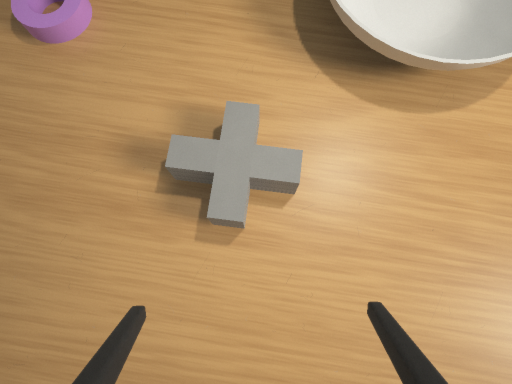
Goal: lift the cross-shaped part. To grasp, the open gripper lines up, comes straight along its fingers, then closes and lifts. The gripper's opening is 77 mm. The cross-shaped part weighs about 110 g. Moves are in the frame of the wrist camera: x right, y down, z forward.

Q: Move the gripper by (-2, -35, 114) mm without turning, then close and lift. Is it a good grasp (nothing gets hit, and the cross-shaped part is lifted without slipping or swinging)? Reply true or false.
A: true

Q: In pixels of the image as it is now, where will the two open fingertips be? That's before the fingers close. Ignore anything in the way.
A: (198, 201) and (309, 199)

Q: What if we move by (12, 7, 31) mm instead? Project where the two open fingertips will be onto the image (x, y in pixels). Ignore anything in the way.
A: (195, 301) and (369, 298)

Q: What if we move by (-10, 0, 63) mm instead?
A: (166, 269) and (308, 266)

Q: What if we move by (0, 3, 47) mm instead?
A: (178, 282) and (334, 279)

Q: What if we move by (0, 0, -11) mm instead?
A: (133, 324) and (379, 320)

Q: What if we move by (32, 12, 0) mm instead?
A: (237, 345) and (459, 341)

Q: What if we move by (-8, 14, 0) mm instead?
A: (122, 351) and (343, 347)
